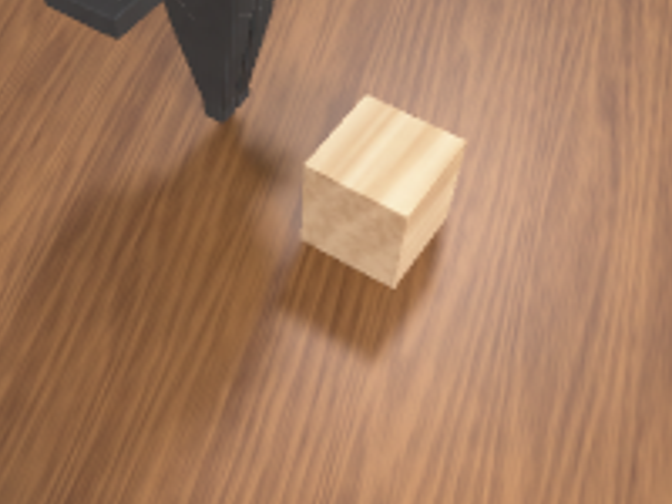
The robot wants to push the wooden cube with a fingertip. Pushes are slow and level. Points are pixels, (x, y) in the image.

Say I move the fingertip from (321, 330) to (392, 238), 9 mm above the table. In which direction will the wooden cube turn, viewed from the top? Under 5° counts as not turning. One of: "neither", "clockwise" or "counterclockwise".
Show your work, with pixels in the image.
In the image, it goes mostly up.
The center of mass is at (379, 192). Projected to the push's height, it's at (377, 207).
The push's line passes right of the center of mass.
Pushing up, right of the center of mass, turns it counterclockwise.
Answer: counterclockwise
